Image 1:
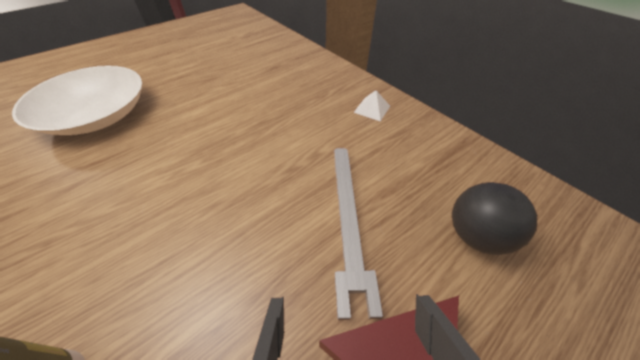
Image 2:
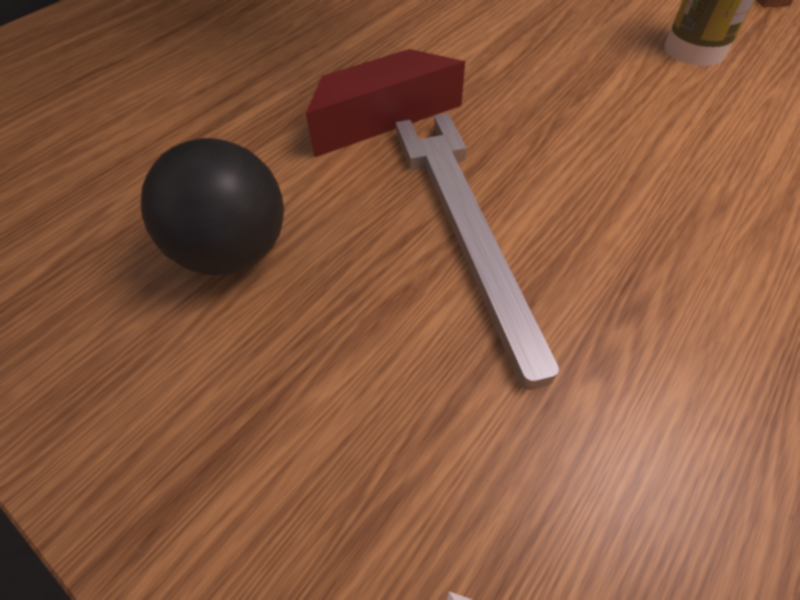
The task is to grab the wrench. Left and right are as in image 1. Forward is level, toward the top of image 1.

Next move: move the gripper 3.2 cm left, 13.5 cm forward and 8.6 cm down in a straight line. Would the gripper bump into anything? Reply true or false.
false
